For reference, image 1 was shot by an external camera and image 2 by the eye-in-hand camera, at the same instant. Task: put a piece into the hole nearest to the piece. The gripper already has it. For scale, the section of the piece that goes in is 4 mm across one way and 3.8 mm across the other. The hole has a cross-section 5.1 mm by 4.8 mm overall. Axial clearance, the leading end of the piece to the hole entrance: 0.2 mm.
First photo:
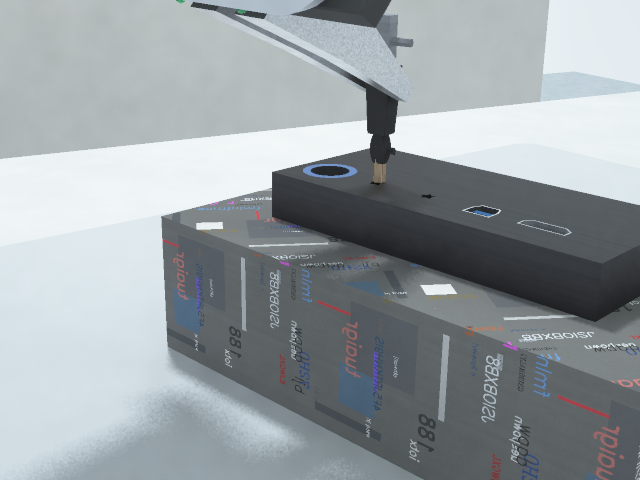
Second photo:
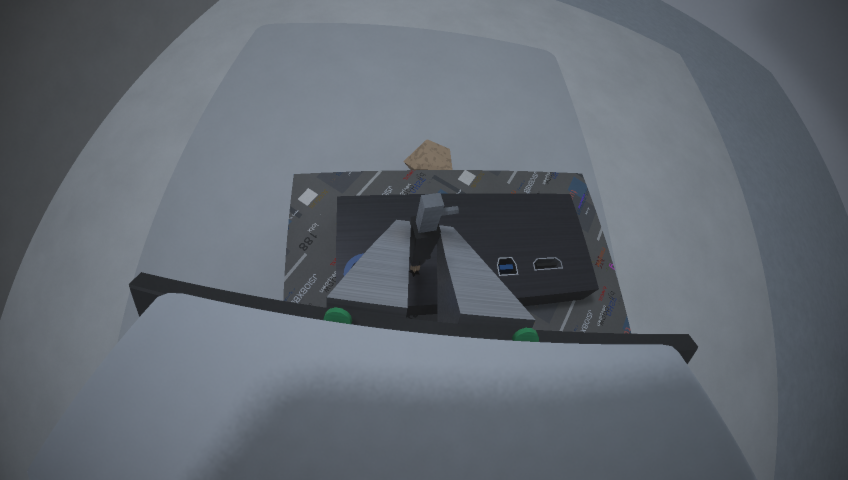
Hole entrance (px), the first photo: (376, 182)
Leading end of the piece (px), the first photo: (378, 181)
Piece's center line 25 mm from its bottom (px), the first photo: (382, 106)
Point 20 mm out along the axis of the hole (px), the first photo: (378, 122)
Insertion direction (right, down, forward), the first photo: [-0.01, 0.94, 0.33]
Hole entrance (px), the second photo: (414, 271)
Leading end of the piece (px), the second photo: (414, 268)
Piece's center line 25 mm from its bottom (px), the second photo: (421, 242)
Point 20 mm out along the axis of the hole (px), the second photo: (419, 251)
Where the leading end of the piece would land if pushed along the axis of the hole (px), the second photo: (414, 268)
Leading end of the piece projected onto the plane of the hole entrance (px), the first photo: (378, 182)

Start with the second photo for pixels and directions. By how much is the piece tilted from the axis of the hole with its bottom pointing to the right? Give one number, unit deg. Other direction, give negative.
-1

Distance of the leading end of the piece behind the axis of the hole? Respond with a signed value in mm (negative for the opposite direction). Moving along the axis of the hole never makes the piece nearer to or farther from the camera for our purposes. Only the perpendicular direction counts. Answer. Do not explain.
1.1

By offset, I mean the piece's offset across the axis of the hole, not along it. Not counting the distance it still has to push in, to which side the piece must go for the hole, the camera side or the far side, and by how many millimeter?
To the camera side, 1.1 mm.
